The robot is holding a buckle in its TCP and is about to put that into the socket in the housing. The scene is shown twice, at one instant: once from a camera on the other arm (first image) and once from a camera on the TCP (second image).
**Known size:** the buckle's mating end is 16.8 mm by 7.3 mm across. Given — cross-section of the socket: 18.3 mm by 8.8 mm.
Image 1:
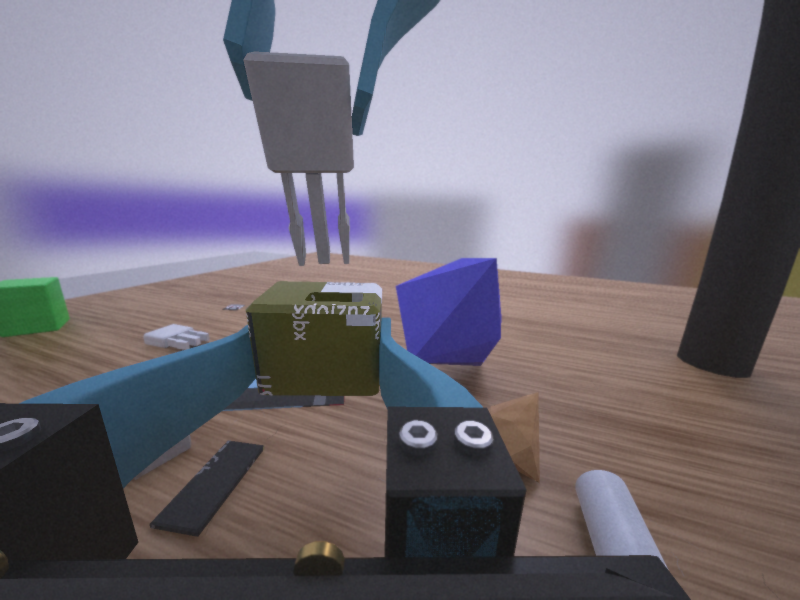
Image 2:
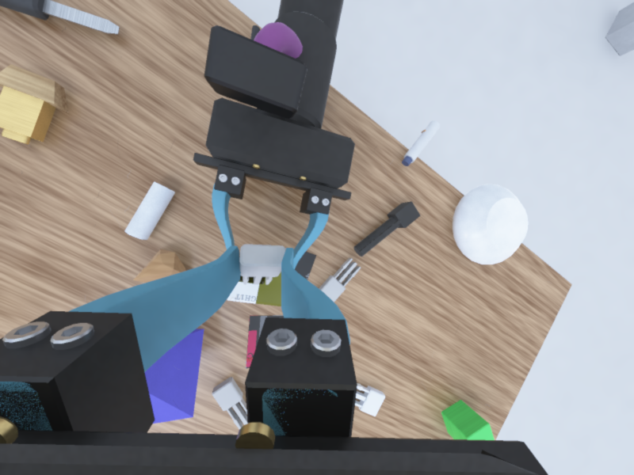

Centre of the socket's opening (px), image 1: [335, 296]
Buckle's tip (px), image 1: [324, 258]
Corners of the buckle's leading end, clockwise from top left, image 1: [300, 253], [348, 251], [349, 263], [298, 266]
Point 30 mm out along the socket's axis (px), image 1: [331, 202]
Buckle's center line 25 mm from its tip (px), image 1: [314, 177]
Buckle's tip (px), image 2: [256, 278]
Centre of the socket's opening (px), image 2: [252, 276]
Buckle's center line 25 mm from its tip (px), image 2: [259, 268]
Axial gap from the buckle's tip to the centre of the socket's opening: 13 mm
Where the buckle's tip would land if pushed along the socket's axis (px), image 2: [256, 276]
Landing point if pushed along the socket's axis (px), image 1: [326, 297]
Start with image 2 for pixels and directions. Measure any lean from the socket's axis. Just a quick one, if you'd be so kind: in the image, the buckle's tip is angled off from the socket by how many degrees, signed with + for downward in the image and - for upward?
+20°
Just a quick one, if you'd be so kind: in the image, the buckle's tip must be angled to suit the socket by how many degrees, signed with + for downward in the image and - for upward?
-20°
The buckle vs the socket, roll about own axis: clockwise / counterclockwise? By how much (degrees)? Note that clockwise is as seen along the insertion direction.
8° counterclockwise
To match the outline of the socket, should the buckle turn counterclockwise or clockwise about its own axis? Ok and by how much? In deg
8° clockwise
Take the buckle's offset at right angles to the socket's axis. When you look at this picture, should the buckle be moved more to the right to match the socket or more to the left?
left
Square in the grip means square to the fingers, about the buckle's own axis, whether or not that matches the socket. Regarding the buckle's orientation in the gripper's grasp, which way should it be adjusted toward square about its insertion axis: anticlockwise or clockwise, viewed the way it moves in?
Clockwise
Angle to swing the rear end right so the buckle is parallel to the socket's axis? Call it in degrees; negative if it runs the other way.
-3
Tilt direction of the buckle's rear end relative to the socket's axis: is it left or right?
Right
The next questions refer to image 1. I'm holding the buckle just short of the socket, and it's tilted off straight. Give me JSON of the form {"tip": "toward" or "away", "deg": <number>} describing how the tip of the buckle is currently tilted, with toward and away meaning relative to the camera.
{"tip": "away", "deg": 20}
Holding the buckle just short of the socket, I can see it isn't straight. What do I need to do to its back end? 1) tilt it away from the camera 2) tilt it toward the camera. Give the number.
1
